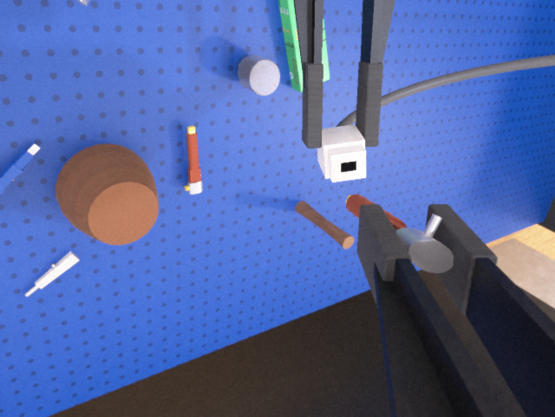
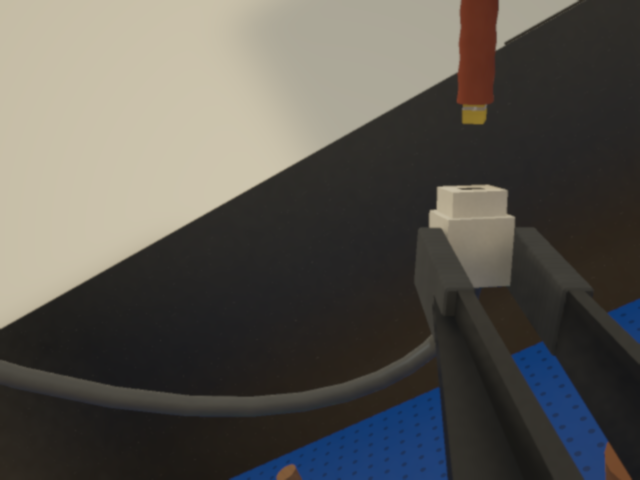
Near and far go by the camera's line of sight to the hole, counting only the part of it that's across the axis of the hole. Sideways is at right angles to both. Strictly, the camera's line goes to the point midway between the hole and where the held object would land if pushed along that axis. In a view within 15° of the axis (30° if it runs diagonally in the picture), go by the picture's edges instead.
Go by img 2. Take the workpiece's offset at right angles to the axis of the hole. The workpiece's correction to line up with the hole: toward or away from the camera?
Toward
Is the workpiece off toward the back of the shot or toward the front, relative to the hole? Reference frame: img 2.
Toward the back
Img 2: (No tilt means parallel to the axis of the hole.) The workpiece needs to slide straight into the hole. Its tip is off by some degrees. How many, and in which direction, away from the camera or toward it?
17.0 degrees, away from the camera.
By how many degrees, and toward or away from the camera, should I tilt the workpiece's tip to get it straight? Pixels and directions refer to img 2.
17.0 degrees, toward the camera.
